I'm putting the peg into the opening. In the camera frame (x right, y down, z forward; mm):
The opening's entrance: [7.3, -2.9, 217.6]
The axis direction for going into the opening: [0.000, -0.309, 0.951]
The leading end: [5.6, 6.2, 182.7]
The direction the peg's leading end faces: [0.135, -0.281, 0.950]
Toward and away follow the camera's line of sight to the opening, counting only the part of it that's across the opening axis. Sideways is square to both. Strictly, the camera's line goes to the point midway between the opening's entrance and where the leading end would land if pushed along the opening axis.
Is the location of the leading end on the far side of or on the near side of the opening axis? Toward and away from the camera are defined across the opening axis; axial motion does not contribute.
Near side

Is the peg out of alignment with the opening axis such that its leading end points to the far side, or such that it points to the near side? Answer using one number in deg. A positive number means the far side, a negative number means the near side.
2.3

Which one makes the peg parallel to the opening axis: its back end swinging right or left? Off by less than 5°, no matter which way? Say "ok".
Right

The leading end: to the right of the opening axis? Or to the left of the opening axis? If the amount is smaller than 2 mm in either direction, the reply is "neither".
neither
